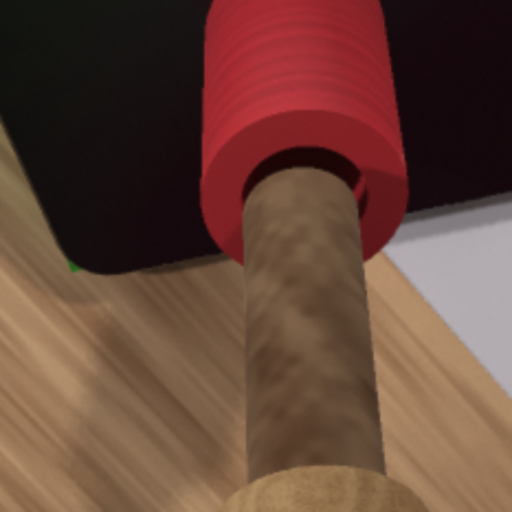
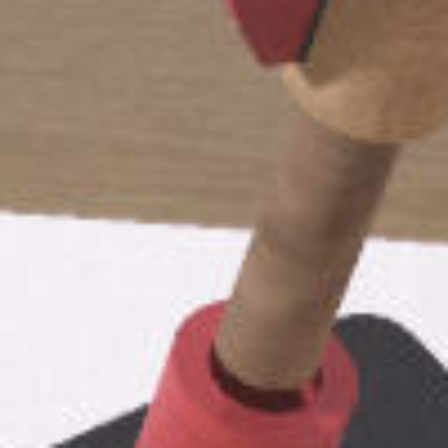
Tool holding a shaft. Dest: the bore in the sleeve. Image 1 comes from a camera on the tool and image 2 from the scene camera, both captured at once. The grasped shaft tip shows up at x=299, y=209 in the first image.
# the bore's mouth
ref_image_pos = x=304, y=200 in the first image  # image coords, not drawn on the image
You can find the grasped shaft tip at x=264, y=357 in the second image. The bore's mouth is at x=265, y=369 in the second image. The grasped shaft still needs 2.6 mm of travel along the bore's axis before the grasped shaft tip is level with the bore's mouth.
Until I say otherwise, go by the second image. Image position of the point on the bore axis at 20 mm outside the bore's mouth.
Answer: x=298, y=279
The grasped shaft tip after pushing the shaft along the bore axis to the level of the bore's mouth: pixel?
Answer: x=260, y=368
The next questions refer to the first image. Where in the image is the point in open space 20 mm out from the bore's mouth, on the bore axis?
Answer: x=310, y=293
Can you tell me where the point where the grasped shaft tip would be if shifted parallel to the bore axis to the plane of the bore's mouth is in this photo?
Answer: x=299, y=198
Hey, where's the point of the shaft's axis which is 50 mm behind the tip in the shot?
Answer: x=316, y=478
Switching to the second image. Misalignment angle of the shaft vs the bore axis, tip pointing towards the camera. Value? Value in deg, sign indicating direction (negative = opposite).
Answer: 0.1
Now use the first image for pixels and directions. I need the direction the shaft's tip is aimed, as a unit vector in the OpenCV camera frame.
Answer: [0.00, -0.77, 0.64]
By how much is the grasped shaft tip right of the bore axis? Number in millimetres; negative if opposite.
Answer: -1
